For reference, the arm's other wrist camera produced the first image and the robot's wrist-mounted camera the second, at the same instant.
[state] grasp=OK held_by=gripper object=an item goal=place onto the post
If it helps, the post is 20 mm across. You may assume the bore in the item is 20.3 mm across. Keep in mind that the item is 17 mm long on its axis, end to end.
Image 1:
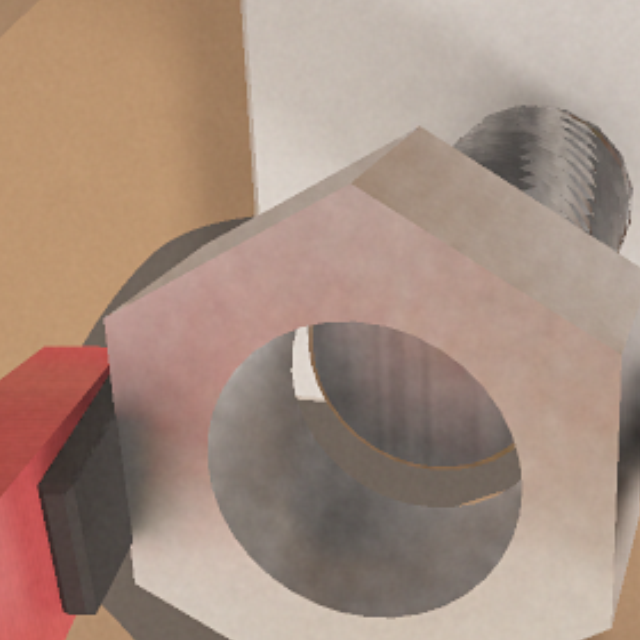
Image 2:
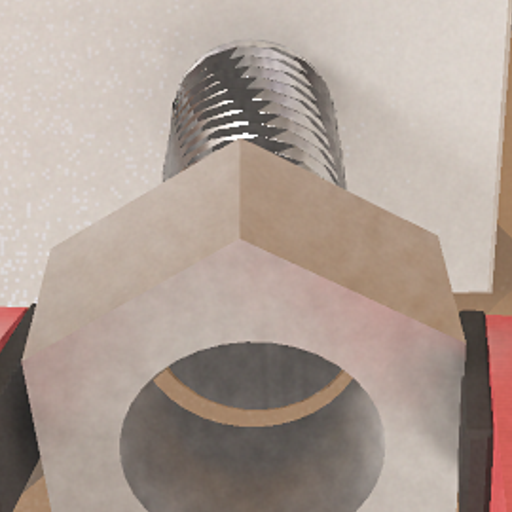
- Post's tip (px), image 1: (430, 355)
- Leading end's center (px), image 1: (426, 381)
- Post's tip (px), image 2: (256, 328)
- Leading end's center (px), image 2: (253, 334)
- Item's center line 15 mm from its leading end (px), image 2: (253, 437)
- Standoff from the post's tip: 2.6 mm
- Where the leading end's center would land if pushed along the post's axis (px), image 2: (252, 318)
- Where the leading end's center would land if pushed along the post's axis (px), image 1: (434, 369)

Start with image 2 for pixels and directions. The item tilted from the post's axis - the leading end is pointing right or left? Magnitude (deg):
0 degrees

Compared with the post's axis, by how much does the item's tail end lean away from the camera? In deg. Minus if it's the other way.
0

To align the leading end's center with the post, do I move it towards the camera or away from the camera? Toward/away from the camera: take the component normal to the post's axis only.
Away

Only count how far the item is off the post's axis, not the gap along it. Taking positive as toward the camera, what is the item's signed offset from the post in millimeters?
+1.1 mm

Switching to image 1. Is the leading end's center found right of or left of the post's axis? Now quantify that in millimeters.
Right, 0.3 mm
